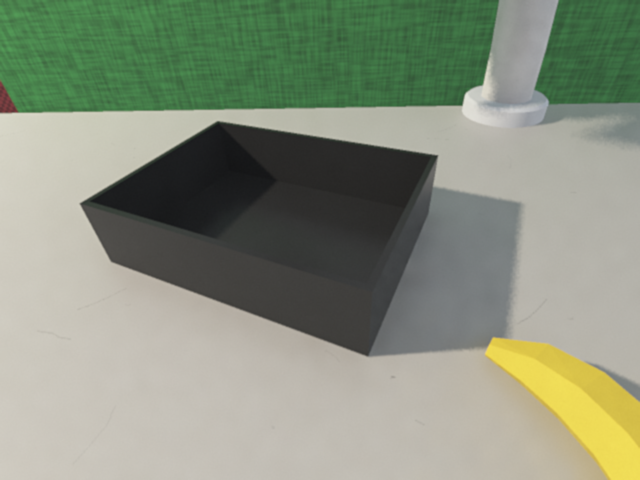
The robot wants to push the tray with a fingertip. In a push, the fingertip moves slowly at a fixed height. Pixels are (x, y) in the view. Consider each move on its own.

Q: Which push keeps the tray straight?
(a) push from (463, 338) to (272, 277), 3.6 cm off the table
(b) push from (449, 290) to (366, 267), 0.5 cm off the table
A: (b)
